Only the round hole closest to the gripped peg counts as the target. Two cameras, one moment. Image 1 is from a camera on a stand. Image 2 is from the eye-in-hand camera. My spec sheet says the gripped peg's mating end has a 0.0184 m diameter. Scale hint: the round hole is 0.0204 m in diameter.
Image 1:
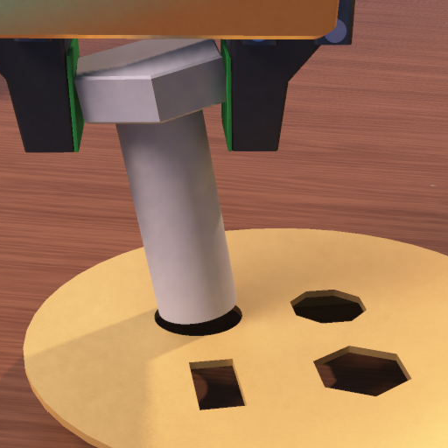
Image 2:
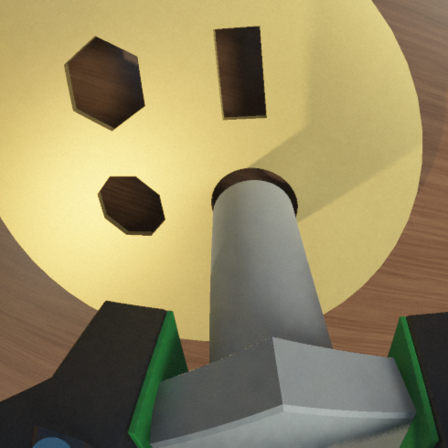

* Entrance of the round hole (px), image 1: (198, 315)
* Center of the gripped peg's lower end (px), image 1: (198, 304)
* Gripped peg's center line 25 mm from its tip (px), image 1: (177, 205)
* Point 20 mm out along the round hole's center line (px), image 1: (196, 236)
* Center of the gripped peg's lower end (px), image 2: (253, 215)
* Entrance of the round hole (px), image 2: (254, 206)
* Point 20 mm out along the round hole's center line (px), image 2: (244, 262)
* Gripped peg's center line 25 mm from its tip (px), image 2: (262, 291)
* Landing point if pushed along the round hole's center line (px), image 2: (254, 209)
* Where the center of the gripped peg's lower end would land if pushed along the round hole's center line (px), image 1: (198, 313)
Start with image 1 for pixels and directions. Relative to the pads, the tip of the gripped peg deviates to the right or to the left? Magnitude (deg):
9 deg right
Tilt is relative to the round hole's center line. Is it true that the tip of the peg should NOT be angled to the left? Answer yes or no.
no
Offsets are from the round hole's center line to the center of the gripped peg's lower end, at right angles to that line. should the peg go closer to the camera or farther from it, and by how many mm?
closer to the camera, 0.8 mm
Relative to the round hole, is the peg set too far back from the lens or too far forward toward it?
Too far back from the lens, 0.8 mm.
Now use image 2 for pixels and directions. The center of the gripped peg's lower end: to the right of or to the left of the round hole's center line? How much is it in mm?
0.1 mm right
